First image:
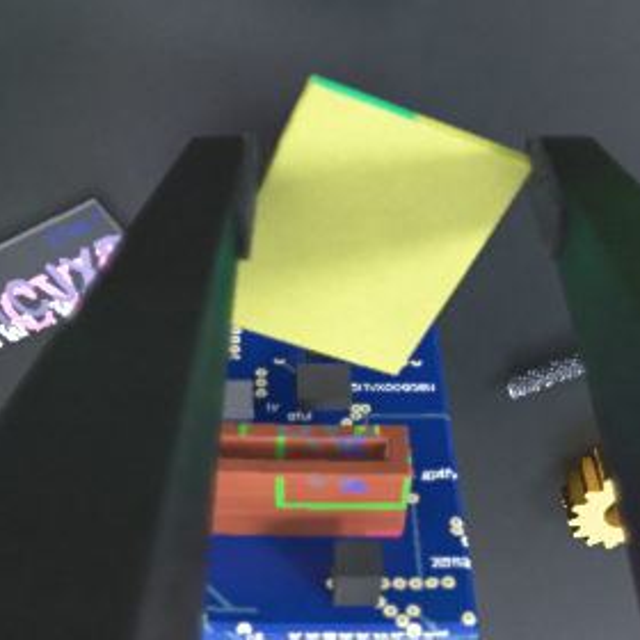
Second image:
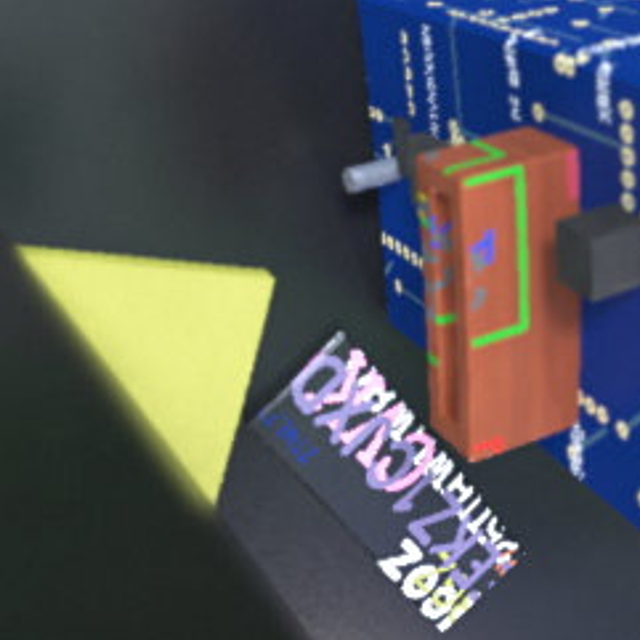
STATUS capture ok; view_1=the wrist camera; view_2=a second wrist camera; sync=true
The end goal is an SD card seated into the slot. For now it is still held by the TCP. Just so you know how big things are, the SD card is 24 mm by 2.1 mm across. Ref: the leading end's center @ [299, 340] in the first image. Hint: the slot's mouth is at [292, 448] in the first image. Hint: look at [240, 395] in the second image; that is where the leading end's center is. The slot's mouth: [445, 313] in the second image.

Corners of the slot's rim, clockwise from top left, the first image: [198, 436], [387, 440], [388, 458], [196, 455]
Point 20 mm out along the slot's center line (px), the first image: [297, 342]
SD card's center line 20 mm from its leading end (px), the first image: [374, 212]
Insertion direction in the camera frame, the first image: [-0.05, 0.85, 0.52]
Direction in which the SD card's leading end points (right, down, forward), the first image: [-0.40, 0.79, 0.47]
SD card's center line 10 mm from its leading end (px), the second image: [139, 389]
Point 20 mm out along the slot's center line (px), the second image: [267, 366]
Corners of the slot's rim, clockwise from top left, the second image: [430, 190], [447, 200], [456, 428], [441, 414]
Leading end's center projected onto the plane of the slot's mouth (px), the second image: [466, 327]
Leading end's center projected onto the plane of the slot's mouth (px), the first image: [293, 472]
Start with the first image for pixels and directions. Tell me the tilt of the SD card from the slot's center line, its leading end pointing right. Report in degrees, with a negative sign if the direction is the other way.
-20
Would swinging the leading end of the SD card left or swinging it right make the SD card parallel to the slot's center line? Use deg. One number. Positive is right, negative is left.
20
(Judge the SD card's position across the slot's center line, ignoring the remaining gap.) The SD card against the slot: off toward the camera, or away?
toward the camera
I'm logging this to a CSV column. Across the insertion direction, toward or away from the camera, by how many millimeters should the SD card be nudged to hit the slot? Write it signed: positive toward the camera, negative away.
-4
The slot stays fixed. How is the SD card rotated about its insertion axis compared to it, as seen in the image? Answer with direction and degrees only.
clockwise 2 degrees
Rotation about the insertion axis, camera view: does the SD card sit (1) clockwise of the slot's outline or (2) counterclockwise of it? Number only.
1
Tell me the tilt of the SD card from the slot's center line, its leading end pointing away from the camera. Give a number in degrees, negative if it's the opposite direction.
-1
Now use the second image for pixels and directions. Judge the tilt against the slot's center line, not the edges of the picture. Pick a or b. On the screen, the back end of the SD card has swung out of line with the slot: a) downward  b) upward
b
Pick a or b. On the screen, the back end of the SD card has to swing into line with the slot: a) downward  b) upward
a
